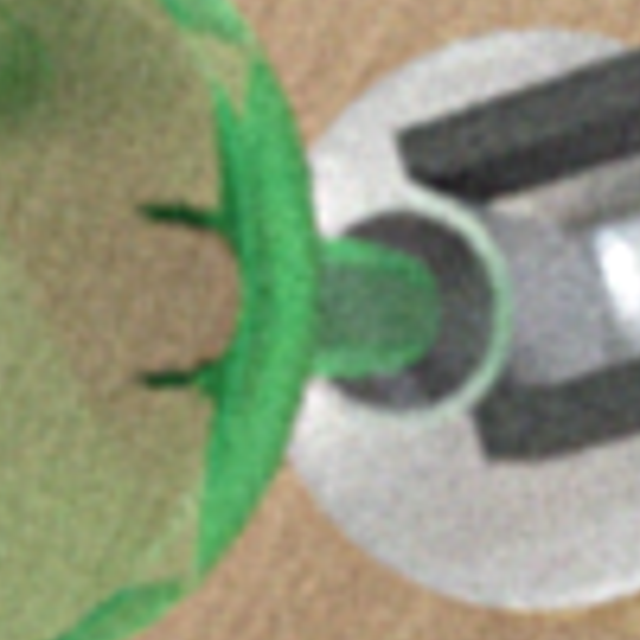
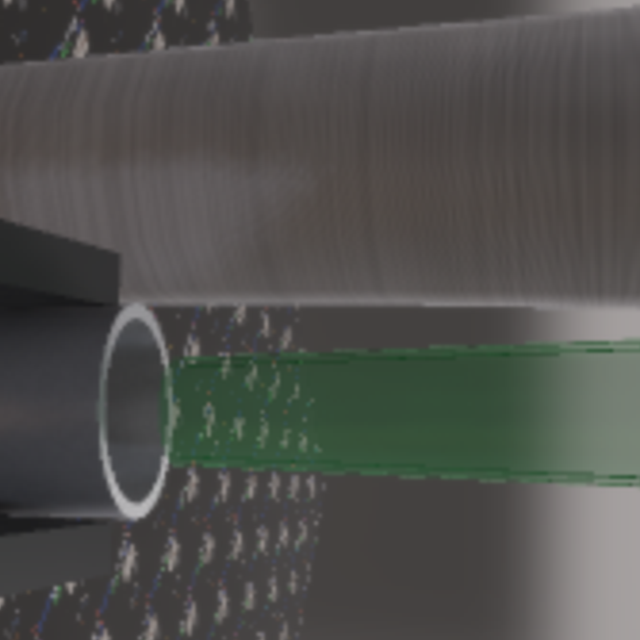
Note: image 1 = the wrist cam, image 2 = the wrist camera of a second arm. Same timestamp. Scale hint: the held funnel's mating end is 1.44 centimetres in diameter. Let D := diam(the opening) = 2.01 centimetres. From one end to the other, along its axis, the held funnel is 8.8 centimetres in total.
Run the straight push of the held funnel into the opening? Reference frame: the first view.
Yes. It's lined up and straight, so slide it straight in.

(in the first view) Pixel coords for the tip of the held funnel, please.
x=382, y=310

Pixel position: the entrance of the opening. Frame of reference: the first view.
x=398, y=311

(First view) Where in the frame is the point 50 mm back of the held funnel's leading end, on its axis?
x=149, y=294

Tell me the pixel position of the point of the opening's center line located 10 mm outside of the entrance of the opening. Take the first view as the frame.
x=361, y=309

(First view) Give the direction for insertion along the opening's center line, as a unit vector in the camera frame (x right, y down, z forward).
[0.40, -0.02, 0.92]

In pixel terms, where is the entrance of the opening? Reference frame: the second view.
x=138, y=411

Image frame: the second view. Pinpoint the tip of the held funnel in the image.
x=176, y=411

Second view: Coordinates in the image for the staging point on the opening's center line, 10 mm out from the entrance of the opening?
x=227, y=411

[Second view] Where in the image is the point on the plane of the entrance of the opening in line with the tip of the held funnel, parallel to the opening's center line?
x=138, y=411

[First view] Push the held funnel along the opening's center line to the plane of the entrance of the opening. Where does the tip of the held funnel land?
x=398, y=311
